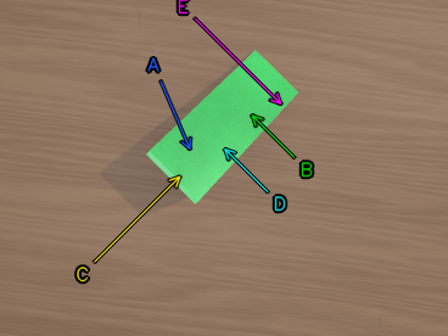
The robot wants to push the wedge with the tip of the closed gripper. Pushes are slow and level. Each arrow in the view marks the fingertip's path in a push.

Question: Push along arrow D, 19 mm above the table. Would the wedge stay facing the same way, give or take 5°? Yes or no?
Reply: Yes
